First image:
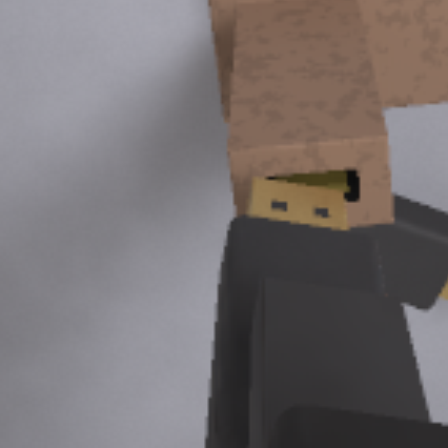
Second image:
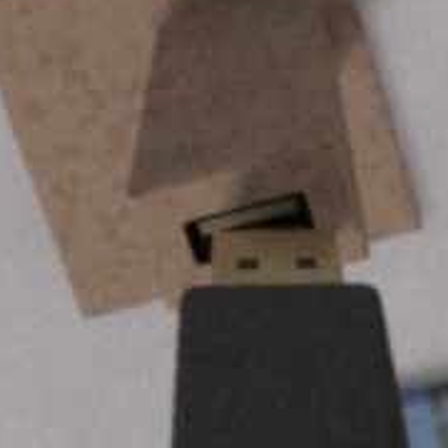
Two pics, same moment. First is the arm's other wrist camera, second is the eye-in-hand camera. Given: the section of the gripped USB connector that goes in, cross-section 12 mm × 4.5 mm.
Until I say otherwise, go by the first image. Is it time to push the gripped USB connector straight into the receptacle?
Not yet. Swing the gripped USB connector's tail end 3° away from the camera, pivoting on its leading end. Twist it 16° counterclockwise, as seen from its tail end. Move the gripped USB connector 2 mm right and 1 mm away from the camera. Then push it straight in.
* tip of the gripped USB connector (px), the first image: [295, 198]
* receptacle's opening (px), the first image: [312, 189]
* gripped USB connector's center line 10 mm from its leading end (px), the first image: [297, 246]
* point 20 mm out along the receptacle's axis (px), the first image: [320, 297]
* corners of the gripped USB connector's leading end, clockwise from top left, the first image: [252, 175], [344, 190], [337, 220], [246, 205]
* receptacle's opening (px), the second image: [249, 228]
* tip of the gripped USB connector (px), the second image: [275, 249]
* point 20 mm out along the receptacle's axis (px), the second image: [250, 354]
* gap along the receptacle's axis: 3 mm
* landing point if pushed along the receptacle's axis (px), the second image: [274, 232]
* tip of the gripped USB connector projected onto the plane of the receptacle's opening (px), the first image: [294, 183]
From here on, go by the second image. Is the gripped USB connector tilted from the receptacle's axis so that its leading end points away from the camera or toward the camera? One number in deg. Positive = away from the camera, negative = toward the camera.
-3
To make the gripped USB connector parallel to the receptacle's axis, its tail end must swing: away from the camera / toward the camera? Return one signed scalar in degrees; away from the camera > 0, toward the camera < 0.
-3
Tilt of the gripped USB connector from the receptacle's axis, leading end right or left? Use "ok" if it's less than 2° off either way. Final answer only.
ok
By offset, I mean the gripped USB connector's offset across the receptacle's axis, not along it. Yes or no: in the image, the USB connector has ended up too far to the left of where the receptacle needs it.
No
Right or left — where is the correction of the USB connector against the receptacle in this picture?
Left
